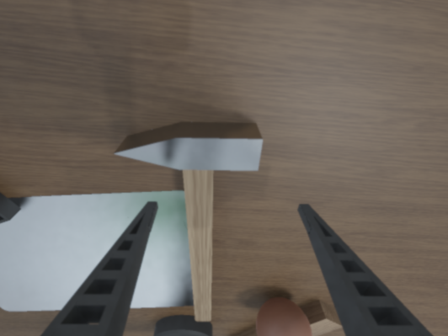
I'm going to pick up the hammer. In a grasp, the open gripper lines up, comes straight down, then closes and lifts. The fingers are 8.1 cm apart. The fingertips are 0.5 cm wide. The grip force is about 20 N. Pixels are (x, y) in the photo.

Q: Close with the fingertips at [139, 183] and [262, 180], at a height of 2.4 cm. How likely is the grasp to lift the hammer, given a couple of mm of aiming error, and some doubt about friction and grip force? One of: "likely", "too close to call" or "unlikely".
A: unlikely
